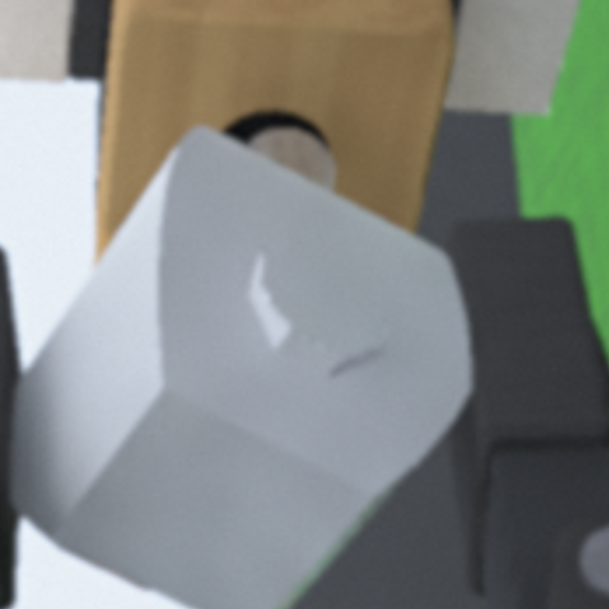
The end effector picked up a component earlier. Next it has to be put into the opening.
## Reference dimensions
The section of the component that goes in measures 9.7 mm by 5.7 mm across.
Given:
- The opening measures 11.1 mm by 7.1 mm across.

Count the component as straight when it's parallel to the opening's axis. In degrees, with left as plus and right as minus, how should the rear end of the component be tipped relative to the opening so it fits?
-8°
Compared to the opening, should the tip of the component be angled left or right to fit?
Left.
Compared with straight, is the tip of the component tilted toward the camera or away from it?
The tip is tilted 4° away from the camera.
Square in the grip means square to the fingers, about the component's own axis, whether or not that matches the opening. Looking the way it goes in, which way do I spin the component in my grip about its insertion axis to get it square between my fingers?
Counterclockwise
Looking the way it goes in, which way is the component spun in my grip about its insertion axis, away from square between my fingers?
Clockwise
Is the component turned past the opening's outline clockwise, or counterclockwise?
clockwise
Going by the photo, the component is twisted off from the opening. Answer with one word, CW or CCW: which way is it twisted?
CW
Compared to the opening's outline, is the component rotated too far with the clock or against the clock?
with
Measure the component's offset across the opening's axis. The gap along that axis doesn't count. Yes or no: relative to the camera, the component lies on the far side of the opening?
No
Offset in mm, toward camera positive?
1.8 mm
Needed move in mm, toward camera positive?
-1.8 mm
